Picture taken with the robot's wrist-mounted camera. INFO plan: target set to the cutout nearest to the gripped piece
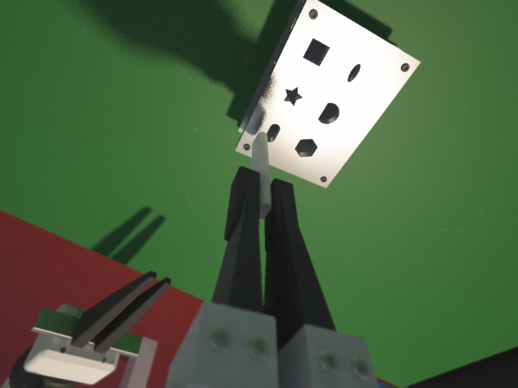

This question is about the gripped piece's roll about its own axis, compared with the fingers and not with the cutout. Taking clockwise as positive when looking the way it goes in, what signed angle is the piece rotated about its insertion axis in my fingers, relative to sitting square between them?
6°
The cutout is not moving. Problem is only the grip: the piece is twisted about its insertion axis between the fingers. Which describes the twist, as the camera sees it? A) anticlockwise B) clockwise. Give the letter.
B
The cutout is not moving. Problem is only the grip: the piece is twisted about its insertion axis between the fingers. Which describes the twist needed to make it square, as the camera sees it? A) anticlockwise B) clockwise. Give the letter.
A
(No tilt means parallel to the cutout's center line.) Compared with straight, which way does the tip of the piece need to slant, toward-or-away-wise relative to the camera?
Away from the camera
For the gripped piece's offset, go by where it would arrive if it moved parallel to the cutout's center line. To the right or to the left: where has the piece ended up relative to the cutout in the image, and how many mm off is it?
To the left, 7.5 mm
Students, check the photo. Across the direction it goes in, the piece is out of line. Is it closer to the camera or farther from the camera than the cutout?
Closer
